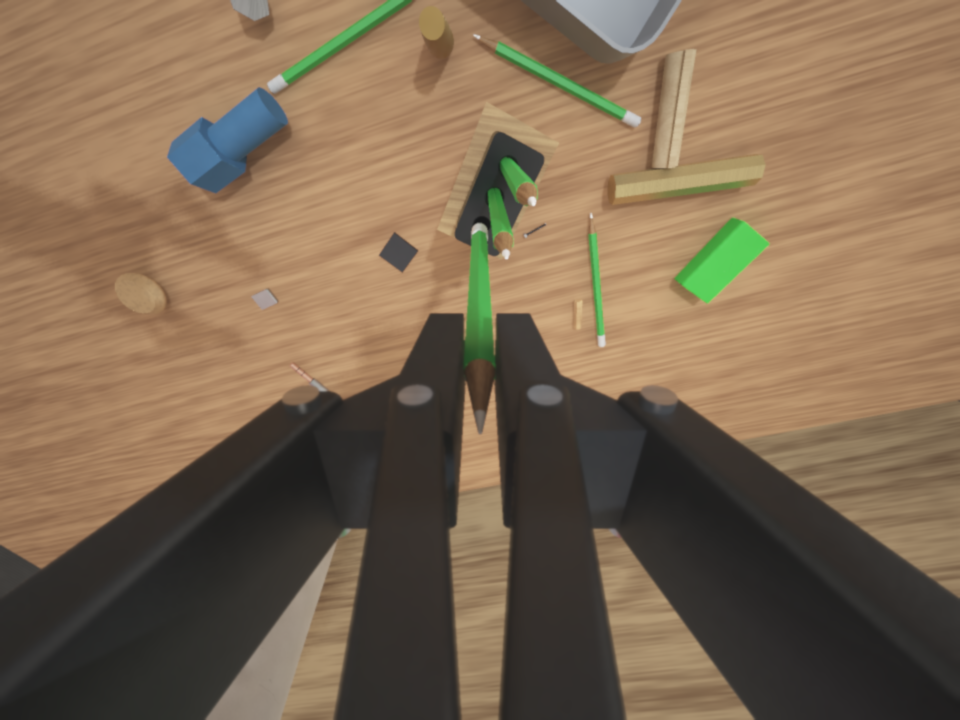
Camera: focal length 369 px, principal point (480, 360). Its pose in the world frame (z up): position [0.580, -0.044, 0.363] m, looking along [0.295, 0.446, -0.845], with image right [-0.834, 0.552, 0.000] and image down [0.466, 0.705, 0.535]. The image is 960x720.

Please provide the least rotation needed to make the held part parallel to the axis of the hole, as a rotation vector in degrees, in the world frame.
[0, 0, 0]
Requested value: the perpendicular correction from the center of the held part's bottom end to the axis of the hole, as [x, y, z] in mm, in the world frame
[1.0, 3.9, 0.0]
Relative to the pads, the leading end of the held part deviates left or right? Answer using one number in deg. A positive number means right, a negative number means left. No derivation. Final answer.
0
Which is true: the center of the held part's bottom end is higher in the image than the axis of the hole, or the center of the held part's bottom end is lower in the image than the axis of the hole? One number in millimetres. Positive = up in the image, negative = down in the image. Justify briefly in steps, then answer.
Leading end at (479, 231), hole at (481, 226)
Gap along the axis ≈ 28.2 mm
Pushed straight in, it lands at (479, 219)
Its miss has a component of 6.9 px up in the image
Scale that way ≈ 1.82 px/mm
Offset = 6.9 / 1.82 = 3.8 mm
Final answer: 3.8
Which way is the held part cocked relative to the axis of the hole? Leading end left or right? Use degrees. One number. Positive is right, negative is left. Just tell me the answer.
0
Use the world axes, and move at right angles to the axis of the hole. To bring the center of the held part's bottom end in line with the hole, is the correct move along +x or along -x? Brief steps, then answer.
Move right ≈ 1.3 mm, along [-0.83, 0.55, 0.00]
Move down in the image ≈ 3.8 mm, along [0.55, 0.83, 0.00]
x: 1.3 × -0.83 + 3.8 × 0.55 = 1.0 mm
Final answer: +x
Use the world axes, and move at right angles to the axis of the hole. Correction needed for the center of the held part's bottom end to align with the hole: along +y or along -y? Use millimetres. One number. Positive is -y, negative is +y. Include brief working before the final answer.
Move right ≈ 1.3 mm, along [-0.83, 0.55, 0.00]
Move down in the image ≈ 3.8 mm, along [0.55, 0.83, 0.00]
y: 1.3 × 0.55 + 3.8 × 0.83 = 3.9 mm
Final answer: -3.9
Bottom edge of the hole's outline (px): (481, 234)
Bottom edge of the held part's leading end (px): (479, 236)
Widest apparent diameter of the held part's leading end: 12 px
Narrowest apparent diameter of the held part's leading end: 12 px
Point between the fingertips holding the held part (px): (479, 352)
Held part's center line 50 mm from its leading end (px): (479, 261)
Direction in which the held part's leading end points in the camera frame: [0.00, -0.54, 0.84]
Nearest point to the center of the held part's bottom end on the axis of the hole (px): (482, 238)
